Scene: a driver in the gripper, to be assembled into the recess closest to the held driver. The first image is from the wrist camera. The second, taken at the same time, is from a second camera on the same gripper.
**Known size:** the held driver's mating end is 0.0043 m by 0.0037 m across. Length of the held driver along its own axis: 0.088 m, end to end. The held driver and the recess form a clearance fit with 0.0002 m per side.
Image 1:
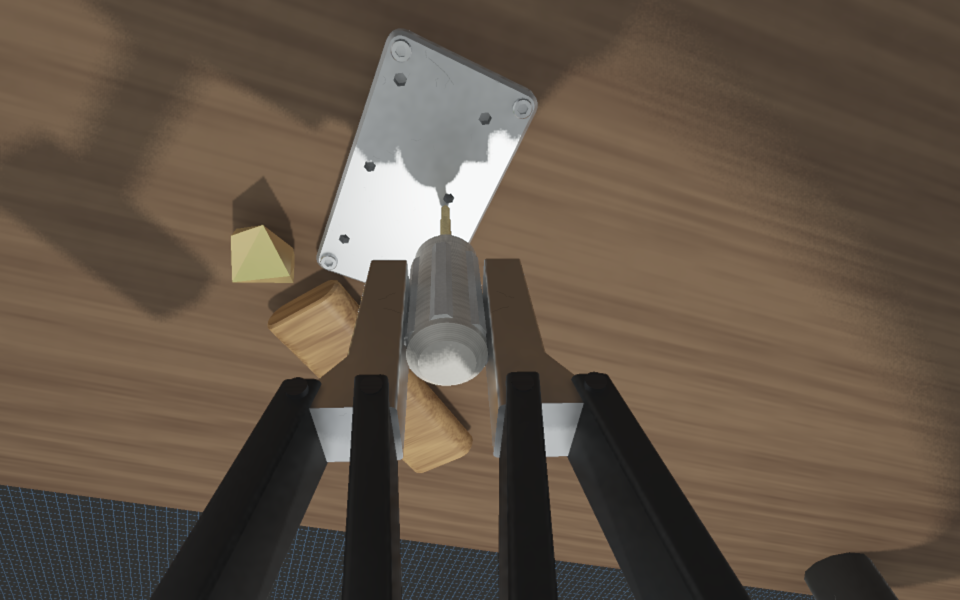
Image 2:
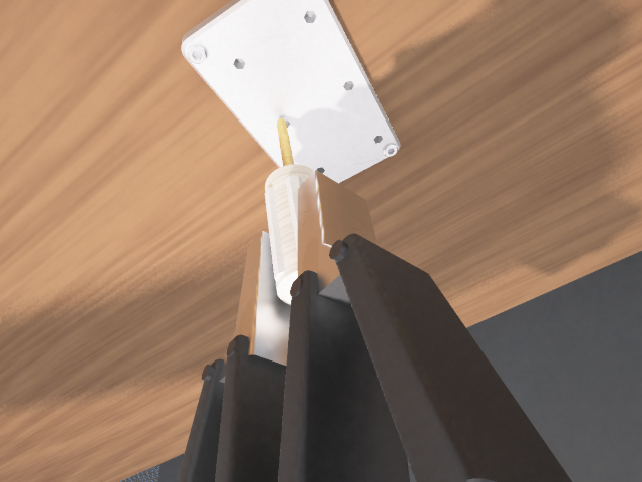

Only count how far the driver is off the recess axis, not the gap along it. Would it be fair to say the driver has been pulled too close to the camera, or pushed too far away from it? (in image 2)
pulled
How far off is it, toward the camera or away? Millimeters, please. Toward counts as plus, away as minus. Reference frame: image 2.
+3.3 mm
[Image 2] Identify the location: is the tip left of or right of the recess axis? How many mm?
Left, 1.4 mm
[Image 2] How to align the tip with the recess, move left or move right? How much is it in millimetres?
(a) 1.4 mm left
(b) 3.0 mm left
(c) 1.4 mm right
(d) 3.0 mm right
c
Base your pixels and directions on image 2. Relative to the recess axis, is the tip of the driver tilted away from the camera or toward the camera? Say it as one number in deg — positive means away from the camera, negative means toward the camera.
0
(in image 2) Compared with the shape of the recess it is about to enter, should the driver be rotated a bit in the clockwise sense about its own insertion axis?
Yes
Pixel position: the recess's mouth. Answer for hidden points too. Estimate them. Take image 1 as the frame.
(448, 198)
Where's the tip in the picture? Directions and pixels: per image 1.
(445, 209)
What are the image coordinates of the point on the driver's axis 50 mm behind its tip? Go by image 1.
(446, 278)
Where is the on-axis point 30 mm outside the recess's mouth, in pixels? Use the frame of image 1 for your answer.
(449, 234)
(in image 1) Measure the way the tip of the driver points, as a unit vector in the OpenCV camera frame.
[-0.04, -0.57, 0.82]
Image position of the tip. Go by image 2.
(281, 122)
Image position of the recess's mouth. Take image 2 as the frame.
(284, 124)
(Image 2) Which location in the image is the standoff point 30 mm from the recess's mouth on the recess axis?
(293, 168)
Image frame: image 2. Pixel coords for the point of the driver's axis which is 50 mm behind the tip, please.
(295, 204)
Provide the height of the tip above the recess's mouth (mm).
3.2 mm
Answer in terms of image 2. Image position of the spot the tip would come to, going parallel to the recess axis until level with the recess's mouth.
(280, 118)
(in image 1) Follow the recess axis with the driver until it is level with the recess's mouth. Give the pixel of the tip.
(445, 206)
